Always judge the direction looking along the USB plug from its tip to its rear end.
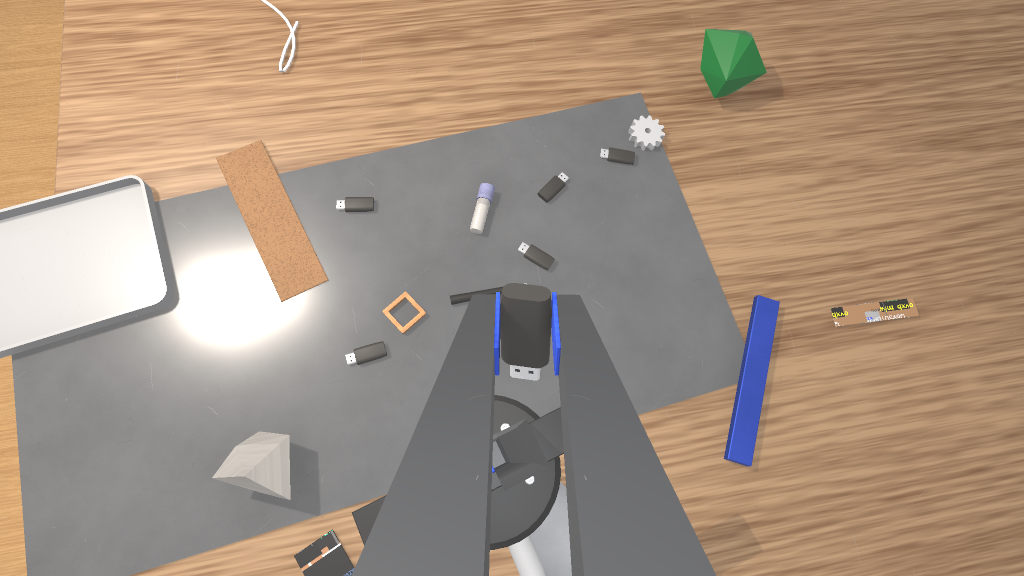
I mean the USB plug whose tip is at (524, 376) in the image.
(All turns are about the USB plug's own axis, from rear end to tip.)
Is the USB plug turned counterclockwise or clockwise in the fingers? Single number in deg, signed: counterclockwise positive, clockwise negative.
10
